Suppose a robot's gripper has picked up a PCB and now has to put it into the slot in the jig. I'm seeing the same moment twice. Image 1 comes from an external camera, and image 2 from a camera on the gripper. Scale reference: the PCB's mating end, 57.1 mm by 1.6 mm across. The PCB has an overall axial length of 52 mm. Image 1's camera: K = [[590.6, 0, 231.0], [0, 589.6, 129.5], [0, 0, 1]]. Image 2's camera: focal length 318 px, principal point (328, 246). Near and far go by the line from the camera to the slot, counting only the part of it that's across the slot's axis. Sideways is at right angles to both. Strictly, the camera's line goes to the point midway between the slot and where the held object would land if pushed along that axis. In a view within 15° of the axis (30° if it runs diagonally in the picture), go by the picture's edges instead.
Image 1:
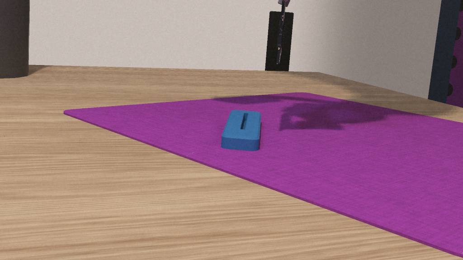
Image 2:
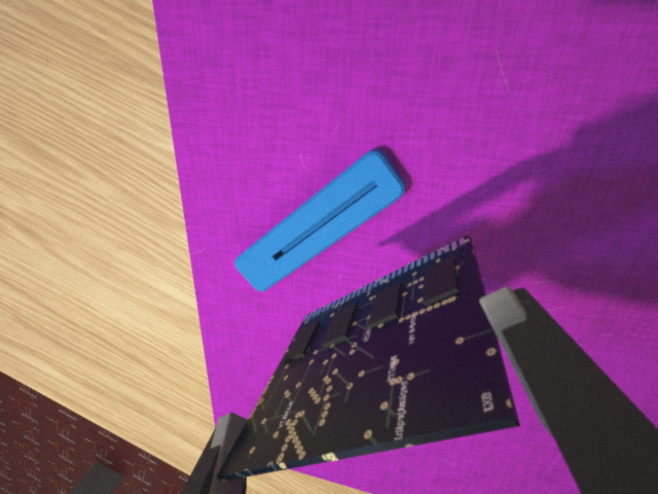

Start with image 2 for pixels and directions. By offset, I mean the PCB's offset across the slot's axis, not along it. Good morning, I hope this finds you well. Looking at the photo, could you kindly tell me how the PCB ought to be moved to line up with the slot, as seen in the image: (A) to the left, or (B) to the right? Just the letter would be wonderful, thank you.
A
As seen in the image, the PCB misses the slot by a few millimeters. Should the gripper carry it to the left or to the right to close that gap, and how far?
To the left, 26.5 mm
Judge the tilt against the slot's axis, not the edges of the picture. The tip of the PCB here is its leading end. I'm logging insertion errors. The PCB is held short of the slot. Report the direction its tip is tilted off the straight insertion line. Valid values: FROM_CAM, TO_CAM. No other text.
TO_CAM
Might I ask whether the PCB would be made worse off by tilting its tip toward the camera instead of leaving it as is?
Yes
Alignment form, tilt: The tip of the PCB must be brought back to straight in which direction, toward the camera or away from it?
The tip must be brought back 3° away from the camera.
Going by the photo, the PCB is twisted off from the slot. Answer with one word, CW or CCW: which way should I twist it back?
CCW
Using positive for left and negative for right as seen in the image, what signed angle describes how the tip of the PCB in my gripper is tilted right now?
-2°
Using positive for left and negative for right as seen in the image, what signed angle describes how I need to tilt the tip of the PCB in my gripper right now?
2°
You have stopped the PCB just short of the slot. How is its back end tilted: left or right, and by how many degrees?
Left, 2°
